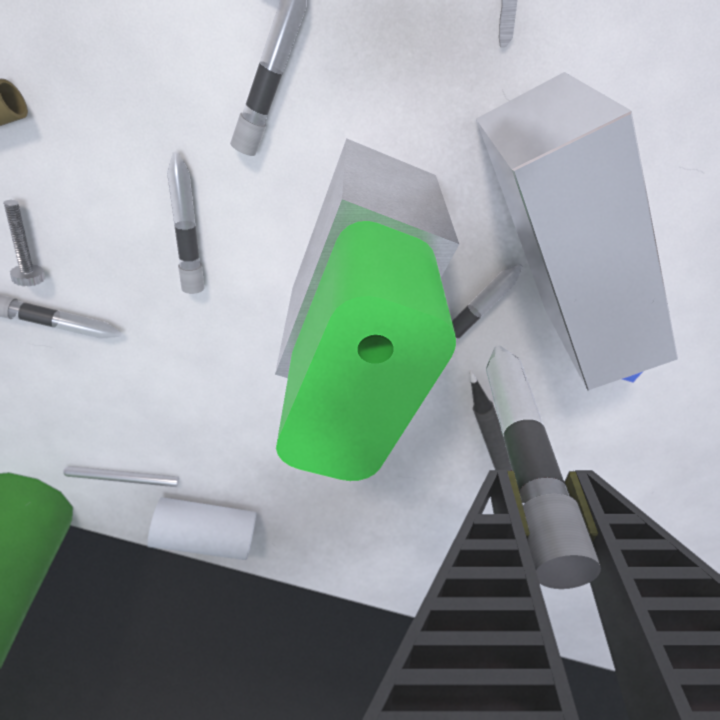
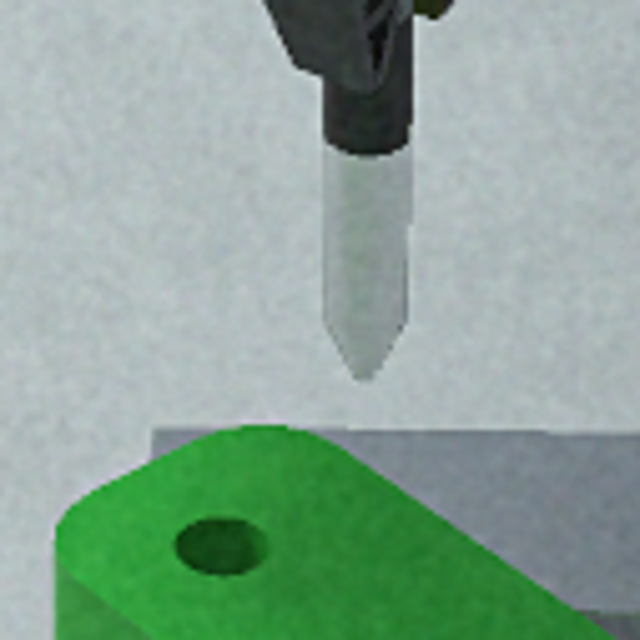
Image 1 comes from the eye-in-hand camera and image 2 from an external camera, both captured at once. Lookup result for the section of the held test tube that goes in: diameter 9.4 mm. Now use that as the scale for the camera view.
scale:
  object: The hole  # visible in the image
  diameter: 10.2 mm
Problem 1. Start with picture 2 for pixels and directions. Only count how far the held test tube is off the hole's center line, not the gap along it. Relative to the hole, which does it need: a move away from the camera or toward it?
toward

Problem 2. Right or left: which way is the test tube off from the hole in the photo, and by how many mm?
Right, 14.7 mm

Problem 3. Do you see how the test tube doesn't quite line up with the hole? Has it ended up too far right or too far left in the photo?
It's ended up too far right.
